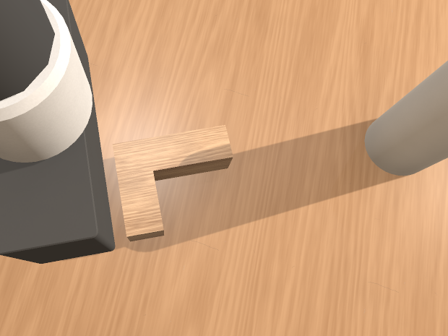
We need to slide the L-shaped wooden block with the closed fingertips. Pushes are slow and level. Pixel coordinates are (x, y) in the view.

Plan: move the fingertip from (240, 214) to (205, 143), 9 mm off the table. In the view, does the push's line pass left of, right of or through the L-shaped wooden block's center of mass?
Right of it

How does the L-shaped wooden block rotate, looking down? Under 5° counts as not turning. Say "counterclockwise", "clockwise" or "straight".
counterclockwise
